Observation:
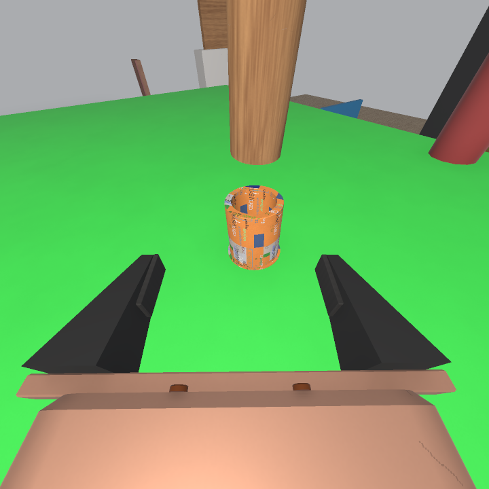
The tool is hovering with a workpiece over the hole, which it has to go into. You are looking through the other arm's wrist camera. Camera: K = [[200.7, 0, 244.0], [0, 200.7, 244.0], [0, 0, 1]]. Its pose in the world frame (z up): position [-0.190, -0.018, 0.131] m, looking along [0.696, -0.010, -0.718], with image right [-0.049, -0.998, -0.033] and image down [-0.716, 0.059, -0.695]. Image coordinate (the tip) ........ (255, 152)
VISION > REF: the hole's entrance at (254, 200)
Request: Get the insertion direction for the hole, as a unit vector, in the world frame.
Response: [0.00, 0.00, -1.00]
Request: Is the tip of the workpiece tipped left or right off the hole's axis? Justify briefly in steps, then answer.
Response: Tip at (255, 152)
50 mm back along its center line: (263, 35)
If it were straight, that would be at (256, 35)
The difference has a component of 7.4 px right
At about 2.32 px/mm, that's 7.4 / 2.32 = 3.2 mm
Its back end leans asin(3.2 / 50) = 4° that way, so its tip points left
Final answer: left
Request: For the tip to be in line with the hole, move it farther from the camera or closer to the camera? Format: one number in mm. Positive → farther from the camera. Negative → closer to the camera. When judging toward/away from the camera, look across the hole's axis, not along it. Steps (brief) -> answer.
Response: Tip at (255, 152), hole at (254, 200)
Gap along the axis ≈ 30.3 mm
Pushed straight in, it lands at (255, 194)
Its miss has a component of 5.3 px farther from the camera
Scale that way ≈ 0.78 px/mm
Offset = 5.3 / 0.78 = 6.8 mm
Final answer: -6.8
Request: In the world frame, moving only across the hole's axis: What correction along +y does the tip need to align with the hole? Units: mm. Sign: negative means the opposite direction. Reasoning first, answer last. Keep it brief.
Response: Move right ≈ -0.9 mm, along [-0.09, -1.00, 0.00]
Move farther from the camera ≈ -6.9 mm, along [1.00, -0.09, 0.00]
y: -0.9 × -1.0 + -6.9 × -0.09 = 1.5 mm
Final answer: 1.5
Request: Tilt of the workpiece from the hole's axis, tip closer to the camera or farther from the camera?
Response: farther
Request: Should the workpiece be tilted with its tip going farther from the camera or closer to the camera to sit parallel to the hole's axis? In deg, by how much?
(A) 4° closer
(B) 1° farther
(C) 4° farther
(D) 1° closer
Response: A
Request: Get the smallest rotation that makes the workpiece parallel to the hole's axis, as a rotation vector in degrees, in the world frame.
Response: [-3, 5, 0]
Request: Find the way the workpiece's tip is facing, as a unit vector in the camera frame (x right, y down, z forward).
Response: [-0.03, 0.64, 0.77]
